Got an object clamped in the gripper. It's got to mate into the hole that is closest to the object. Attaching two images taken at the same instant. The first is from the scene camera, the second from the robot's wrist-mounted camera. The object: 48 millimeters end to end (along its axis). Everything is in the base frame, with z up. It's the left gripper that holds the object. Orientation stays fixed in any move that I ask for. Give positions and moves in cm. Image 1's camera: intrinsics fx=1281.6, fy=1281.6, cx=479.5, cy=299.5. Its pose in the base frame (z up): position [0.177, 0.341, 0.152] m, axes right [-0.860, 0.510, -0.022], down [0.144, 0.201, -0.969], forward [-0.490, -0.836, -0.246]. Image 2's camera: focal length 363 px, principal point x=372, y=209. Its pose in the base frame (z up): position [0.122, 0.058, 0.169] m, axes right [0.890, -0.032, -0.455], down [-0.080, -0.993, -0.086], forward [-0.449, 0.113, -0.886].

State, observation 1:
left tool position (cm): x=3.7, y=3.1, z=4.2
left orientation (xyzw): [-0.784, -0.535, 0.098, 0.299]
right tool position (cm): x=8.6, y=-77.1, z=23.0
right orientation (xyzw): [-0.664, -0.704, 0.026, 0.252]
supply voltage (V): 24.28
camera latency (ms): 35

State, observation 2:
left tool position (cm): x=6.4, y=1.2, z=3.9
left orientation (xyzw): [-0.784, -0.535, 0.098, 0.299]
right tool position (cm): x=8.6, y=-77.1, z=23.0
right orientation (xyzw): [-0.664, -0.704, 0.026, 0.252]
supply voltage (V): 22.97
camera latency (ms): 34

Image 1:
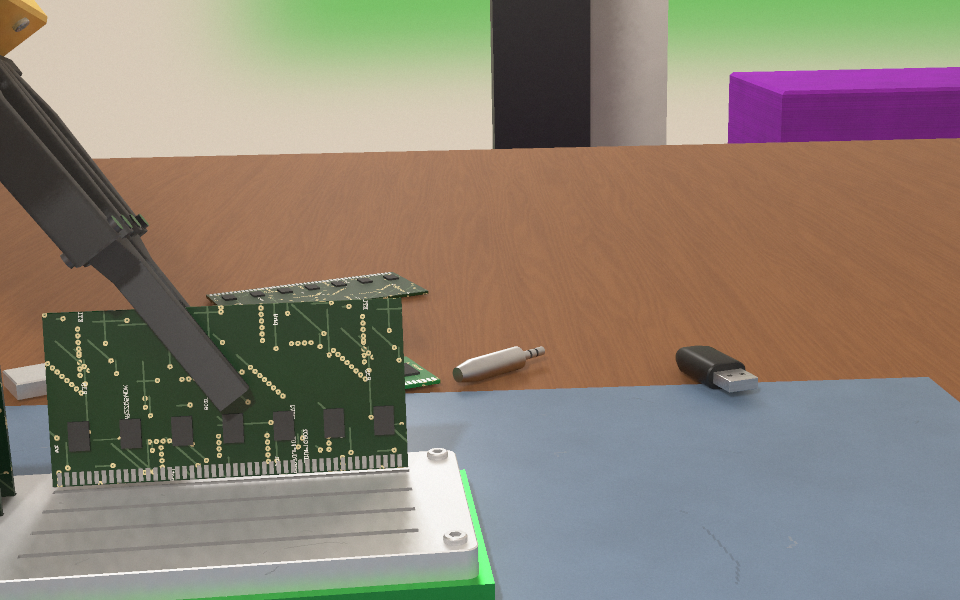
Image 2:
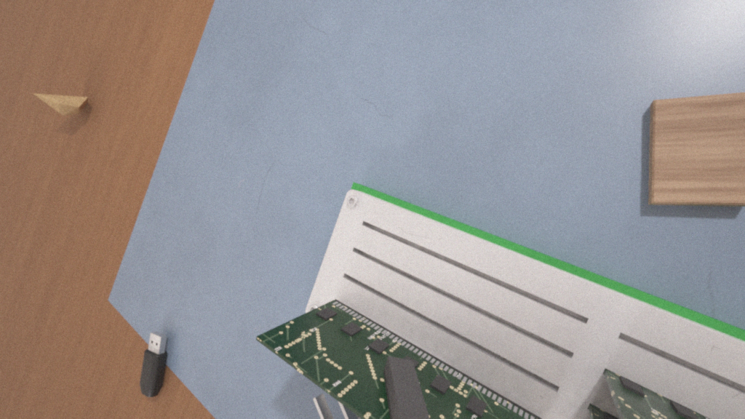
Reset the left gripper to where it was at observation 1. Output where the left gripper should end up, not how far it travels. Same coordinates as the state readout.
x=3.7, y=3.1, z=4.2
